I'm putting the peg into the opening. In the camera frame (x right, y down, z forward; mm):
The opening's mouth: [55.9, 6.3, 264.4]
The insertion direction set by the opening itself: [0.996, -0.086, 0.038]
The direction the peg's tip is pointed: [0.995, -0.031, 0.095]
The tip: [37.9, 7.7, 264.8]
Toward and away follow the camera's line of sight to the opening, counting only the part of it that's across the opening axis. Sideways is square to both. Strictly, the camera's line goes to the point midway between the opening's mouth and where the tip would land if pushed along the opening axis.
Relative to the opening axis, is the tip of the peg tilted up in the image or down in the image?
Down

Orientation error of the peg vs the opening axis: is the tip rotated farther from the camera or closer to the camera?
Farther

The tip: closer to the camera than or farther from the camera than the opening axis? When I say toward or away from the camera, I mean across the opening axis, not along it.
Farther

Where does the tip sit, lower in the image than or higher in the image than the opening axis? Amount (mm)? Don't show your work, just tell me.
0 mm
